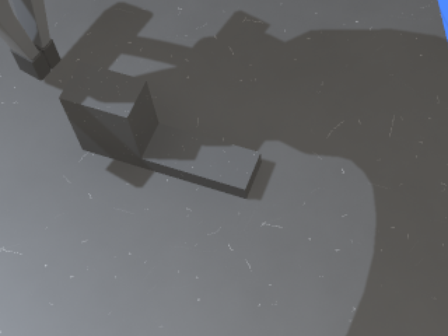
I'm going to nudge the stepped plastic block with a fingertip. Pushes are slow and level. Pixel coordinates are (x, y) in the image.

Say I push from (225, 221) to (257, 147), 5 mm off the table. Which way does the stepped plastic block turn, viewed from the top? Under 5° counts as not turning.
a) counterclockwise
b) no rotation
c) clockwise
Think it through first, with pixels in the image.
In the image, it goes mostly up.
The center of mass is at (135, 127). Projected to the push's height, it's at (140, 143).
The push's line passes right of the center of mass.
Pushing up, right of the center of mass, turns it counterclockwise.
Answer: a
